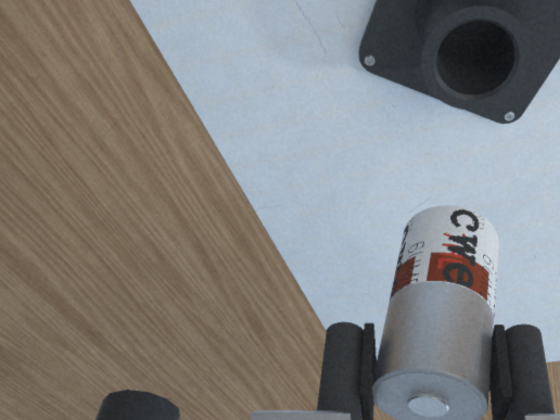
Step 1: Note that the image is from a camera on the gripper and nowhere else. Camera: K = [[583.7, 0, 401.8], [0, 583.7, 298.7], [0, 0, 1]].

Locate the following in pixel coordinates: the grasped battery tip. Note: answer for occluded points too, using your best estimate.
(450, 240)
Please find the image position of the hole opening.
(475, 61)
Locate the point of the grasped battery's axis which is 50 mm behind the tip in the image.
(428, 402)
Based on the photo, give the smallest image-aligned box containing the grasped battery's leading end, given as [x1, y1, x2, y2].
[403, 204, 498, 272]
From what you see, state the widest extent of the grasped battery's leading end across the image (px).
95 px
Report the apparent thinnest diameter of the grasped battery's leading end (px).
67 px
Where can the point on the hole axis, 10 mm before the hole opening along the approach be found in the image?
(477, 76)
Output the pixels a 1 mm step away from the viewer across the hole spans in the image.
2.7
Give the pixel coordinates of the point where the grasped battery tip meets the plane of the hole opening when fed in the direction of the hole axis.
(442, 79)
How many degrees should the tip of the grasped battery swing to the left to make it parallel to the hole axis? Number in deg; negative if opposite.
7.7
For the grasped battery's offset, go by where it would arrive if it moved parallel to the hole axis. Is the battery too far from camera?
Yes
